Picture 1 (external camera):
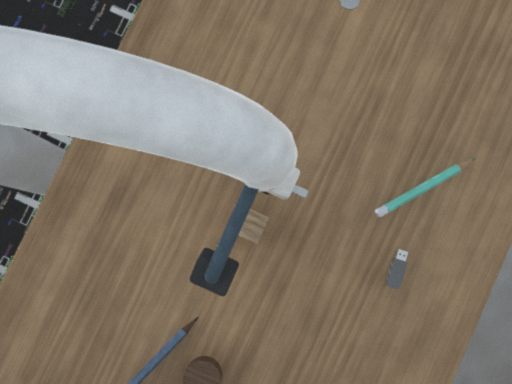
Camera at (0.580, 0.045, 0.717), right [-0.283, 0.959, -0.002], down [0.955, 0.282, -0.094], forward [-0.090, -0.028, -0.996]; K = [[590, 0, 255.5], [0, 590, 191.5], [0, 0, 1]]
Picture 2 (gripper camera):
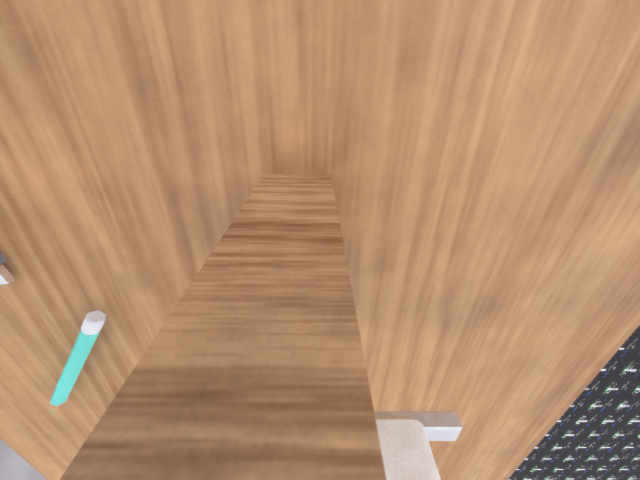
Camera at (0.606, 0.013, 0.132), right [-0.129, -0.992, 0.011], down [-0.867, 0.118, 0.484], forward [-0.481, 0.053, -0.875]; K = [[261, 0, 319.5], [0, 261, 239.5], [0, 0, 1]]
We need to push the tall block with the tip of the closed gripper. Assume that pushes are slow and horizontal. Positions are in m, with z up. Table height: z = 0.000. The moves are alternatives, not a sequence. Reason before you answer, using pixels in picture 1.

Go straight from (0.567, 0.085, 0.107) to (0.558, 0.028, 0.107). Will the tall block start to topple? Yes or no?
Center of mass: (248, 225)
Path: (297, 247) to (246, 223)
The push is 0.107 m up, and the edge of the base is 0.017 m past the center of mass.
Tipping takes table friction over about 0.2, and most tables have more.
Answer: Yes

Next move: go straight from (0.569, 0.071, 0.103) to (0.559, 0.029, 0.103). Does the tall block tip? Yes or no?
Center of mass: (248, 225)
Path: (283, 244) to (247, 223)
The push is 0.103 m up, and the edge of the base is 0.017 m past the center of mass.
Tipping takes table friction over about 0.2, and most tables have more.
Answer: Yes
